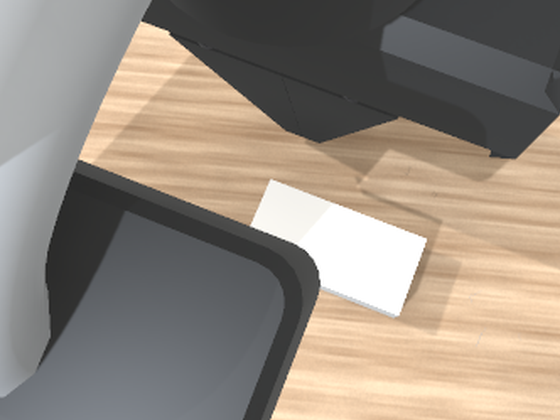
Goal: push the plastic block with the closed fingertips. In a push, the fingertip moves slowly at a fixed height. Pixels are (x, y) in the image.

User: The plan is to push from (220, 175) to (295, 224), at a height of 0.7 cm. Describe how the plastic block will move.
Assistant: It slides along with almost no turn.

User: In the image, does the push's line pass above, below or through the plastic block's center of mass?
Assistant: Through it

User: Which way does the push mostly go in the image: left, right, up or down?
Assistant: right
